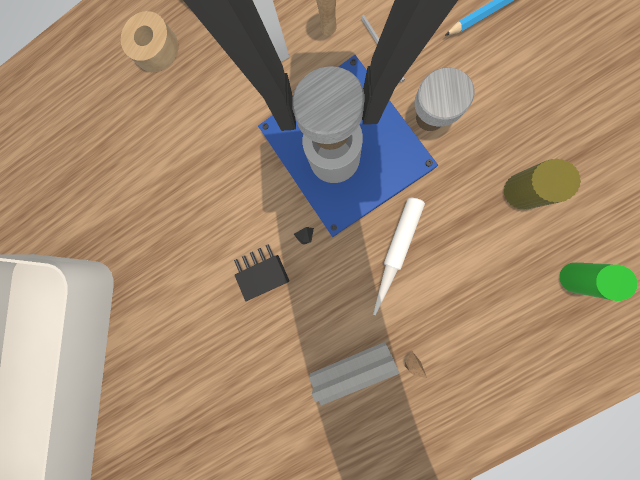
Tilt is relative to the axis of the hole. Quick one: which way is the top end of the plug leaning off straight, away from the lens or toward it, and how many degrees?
Away from the lens, 4°
